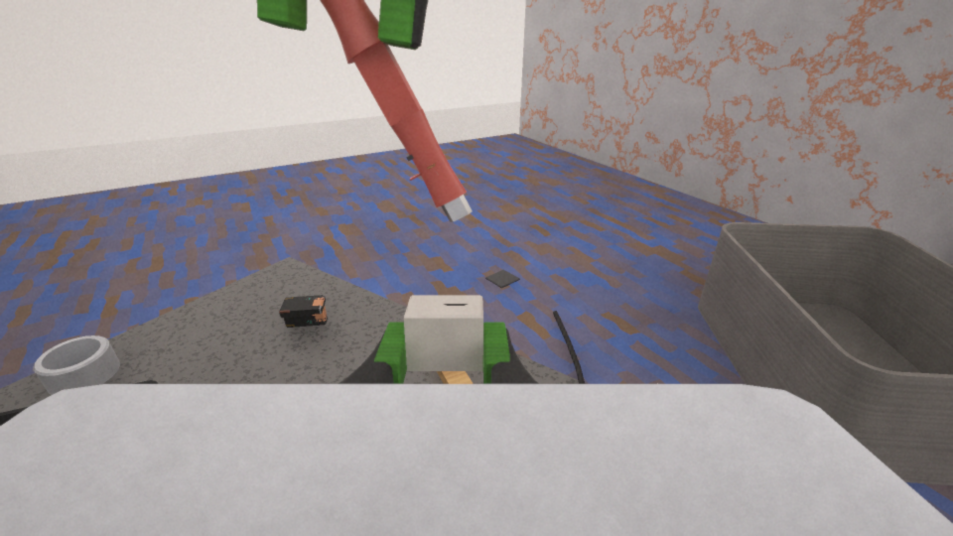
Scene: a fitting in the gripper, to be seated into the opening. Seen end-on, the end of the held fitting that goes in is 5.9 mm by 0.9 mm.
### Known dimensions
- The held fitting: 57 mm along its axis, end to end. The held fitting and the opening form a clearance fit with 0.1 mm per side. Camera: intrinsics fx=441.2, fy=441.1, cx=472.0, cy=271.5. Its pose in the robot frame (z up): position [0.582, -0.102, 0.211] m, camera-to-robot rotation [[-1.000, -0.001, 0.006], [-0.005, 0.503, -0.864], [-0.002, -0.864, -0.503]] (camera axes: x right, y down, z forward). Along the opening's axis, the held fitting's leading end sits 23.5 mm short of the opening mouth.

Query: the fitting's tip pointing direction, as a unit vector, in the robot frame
[-0.46, 0.11, -0.88]
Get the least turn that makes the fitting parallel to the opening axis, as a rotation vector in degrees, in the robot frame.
[1, -27, -4]
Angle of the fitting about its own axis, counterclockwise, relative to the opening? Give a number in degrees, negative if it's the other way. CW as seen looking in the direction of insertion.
-2
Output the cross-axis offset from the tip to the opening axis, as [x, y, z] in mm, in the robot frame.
[1.7, -1.9, -0.3]
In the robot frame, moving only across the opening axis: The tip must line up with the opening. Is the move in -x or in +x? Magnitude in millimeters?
+x, 1.7 mm
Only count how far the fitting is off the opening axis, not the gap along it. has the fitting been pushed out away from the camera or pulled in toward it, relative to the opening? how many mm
pulled in toward the camera, 2.0 mm
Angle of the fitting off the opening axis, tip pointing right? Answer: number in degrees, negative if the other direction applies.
+27
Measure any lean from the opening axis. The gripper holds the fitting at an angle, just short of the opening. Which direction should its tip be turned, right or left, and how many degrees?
Left, 27 degrees
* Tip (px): [461, 217]
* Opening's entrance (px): [455, 304]
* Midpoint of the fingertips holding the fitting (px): [340, 35]
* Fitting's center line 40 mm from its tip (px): [367, 46]
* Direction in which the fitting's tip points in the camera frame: [0.46, 0.82, 0.35]
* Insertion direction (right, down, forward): [0.00, 0.93, 0.37]
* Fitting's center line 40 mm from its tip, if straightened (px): [459, 22]
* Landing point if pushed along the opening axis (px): [461, 308]
